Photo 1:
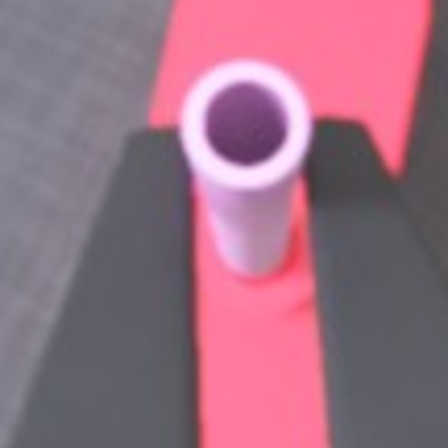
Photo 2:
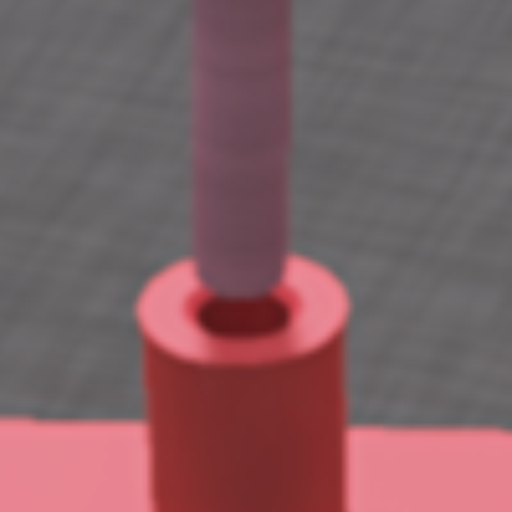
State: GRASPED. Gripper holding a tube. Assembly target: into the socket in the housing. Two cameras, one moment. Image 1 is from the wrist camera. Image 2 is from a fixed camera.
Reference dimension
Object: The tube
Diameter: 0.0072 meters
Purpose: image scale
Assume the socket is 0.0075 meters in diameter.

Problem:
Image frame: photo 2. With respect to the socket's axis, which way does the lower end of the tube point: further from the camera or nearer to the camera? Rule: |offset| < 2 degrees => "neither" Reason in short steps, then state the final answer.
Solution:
If it were straight, the tube would be seen about 58° from end-on
It's seen about 57° from end-on
Its upper end leans 58 - 57 = 1° nearer to the camera, so its lower end points further from the camera
Answer: neither
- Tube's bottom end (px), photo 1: x=253, y=244
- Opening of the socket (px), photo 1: x=259, y=244
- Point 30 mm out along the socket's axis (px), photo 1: x=254, y=235
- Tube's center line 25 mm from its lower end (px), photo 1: x=252, y=227
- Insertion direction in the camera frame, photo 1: [-0.02, 0.14, 0.99]
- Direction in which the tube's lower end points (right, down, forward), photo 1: [-0.04, 0.18, 0.98]
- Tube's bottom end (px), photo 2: x=240, y=269
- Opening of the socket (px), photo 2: x=243, y=307
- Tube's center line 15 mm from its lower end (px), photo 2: x=241, y=96
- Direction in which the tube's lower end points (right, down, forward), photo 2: [0.00, 0.79, 0.61]
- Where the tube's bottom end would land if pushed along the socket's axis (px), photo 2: x=241, y=302
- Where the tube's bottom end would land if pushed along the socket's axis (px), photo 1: x=253, y=244
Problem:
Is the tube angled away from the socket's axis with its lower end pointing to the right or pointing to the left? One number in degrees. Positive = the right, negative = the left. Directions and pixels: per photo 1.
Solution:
-1
